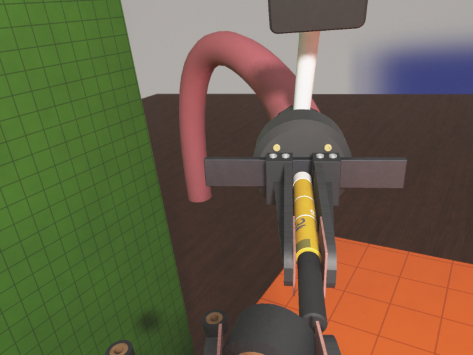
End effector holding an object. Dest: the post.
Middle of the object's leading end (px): [276, 335]
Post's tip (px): [313, 325]
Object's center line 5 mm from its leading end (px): [272, 346]
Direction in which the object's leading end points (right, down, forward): [0.36, -0.39, 0.85]
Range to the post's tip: 15.0 cm
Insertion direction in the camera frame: [0.12, -0.39, 0.91]
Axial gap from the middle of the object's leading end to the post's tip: 4.5 mm
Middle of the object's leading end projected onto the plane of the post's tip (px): [276, 325]
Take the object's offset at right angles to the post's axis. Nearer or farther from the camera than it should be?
farther
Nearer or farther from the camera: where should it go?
nearer
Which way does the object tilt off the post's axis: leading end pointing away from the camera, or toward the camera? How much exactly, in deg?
1 degree toward
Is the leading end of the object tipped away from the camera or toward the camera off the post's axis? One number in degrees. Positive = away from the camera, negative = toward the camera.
-1
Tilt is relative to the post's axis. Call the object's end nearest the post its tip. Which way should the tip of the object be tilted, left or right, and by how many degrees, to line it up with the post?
Left, 14 degrees
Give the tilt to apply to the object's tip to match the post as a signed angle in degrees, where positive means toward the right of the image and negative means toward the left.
-14°
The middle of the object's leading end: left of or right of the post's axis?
Left
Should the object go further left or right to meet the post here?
right
